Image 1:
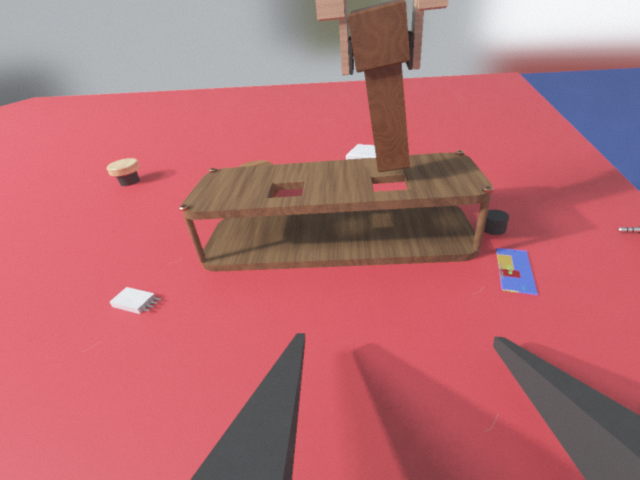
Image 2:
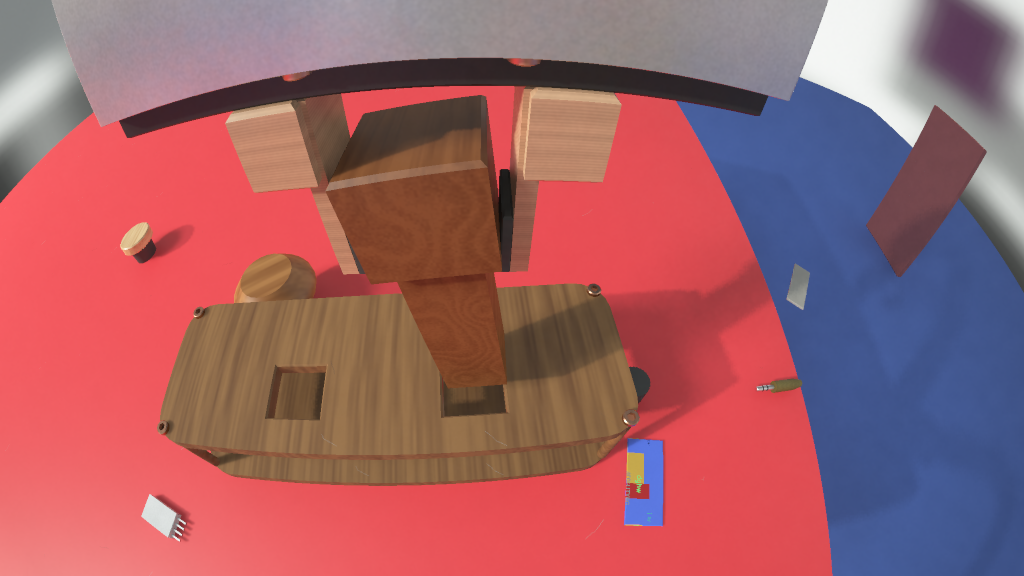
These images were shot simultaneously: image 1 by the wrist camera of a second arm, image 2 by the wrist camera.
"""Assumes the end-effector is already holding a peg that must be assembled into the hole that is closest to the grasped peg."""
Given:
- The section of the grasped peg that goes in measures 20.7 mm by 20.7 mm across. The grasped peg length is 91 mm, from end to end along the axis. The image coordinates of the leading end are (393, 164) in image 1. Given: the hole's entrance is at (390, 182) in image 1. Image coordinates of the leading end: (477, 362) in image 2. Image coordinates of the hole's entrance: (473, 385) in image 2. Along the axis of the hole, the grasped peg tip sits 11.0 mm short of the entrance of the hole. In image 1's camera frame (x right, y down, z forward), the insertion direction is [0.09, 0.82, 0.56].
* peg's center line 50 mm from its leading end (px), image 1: (384, 86)
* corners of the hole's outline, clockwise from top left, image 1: (371, 176), (405, 174), (410, 188), (373, 190)
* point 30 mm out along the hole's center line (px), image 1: (390, 138)
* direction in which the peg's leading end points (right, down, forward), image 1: [0.22, 0.81, 0.55]
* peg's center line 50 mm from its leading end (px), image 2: (449, 270)
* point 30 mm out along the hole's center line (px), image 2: (469, 343)
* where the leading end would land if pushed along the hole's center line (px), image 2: (478, 376)
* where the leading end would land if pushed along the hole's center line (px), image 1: (392, 179)
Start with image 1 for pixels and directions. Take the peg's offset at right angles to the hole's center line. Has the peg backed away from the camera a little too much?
Yes
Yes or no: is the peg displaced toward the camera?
No
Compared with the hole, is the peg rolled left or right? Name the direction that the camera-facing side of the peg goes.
left
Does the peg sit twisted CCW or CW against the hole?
It sits twisted 3° CW.
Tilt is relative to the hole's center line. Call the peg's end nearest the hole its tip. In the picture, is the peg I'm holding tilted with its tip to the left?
No
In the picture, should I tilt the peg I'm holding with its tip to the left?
Yes
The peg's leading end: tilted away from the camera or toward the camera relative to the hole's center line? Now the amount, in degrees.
away, 2 degrees
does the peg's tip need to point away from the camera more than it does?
no
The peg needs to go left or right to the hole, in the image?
Left
